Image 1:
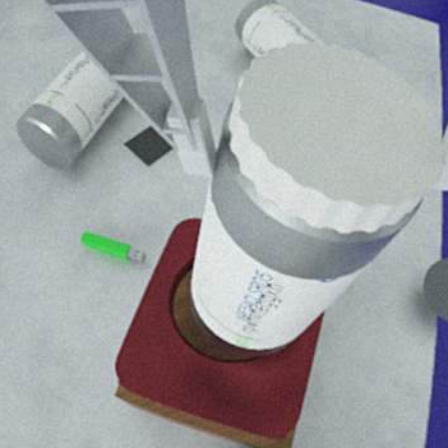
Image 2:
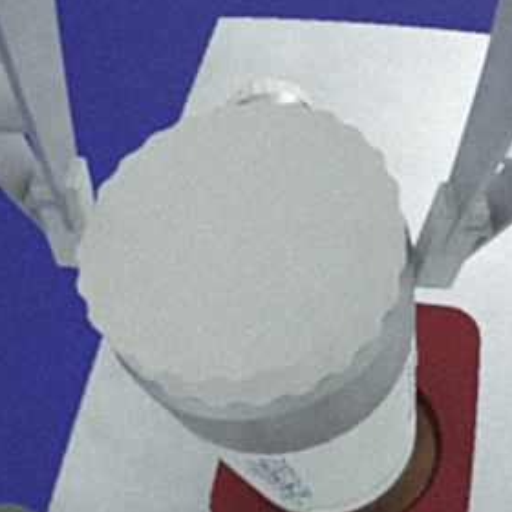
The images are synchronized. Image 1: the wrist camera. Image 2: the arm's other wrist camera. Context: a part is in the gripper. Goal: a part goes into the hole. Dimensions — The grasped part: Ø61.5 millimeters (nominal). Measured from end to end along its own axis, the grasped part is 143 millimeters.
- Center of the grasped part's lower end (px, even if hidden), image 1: (248, 301)
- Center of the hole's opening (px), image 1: (231, 302)
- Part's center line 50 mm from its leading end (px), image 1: (269, 262)
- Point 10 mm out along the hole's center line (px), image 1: (231, 295)
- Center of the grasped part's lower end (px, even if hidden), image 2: (331, 441)
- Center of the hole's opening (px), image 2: (354, 442)
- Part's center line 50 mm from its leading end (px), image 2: (311, 399)
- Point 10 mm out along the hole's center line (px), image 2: (355, 435)
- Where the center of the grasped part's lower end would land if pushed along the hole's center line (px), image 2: (331, 444)
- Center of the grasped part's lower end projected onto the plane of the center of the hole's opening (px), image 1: (248, 303)

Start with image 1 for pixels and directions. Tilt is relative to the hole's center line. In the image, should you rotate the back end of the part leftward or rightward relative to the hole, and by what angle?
Leftward, 7°

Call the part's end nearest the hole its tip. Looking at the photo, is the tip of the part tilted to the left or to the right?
To the left.

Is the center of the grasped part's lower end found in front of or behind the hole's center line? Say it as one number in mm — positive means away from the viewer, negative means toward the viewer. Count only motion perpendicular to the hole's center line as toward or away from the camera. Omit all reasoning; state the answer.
0

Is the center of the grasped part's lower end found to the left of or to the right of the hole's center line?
Right

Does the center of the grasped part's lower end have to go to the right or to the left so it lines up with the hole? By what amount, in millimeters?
Left, 9 mm

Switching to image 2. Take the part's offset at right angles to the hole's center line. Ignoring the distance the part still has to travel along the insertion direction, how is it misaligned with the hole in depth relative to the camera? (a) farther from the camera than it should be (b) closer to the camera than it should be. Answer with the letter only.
b

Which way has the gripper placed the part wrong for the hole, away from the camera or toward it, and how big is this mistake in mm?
Toward the camera, 2 mm.
